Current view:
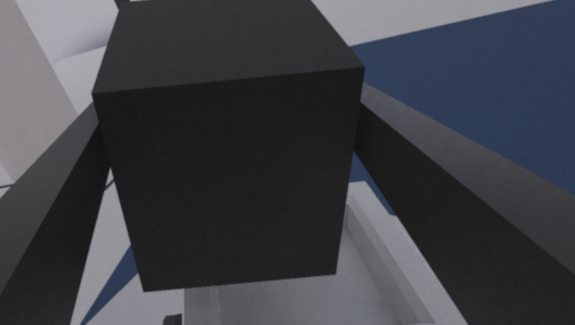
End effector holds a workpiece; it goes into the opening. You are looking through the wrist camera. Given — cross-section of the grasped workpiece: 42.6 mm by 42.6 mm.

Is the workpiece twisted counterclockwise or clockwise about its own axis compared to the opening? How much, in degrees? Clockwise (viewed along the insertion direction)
1 deg clockwise
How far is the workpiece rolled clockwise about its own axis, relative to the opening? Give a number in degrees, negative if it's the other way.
1
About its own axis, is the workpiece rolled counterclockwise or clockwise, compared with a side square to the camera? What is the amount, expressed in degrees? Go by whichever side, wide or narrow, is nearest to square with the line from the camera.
3 deg counterclockwise
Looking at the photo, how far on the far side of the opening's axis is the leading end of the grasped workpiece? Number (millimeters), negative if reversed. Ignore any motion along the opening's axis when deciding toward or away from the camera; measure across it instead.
1.7
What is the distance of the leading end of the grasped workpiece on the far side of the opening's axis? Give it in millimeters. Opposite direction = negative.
1.7
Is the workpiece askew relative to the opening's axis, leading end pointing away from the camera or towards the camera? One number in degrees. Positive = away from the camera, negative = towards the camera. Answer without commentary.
10
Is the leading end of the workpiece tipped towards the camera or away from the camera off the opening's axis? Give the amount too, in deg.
10 deg away
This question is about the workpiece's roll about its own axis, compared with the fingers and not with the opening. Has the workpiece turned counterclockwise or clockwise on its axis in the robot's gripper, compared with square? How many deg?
0 deg
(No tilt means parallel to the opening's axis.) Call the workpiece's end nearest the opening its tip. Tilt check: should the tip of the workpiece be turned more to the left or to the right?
right
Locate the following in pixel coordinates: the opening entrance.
(296, 255)
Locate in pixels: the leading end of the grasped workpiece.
(229, 211)
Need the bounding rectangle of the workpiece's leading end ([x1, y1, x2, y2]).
[143, 152, 336, 292]
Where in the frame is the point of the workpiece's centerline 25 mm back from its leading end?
(224, 135)
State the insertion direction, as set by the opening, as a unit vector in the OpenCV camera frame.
[0.10, 0.92, 0.39]
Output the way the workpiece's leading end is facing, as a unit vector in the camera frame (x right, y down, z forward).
[0.09, 0.84, 0.54]
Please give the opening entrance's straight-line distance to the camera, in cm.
12.2 cm
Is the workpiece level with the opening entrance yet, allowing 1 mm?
No
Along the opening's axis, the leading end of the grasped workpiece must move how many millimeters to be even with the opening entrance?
13.5 mm
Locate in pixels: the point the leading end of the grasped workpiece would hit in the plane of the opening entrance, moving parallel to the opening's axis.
(232, 251)
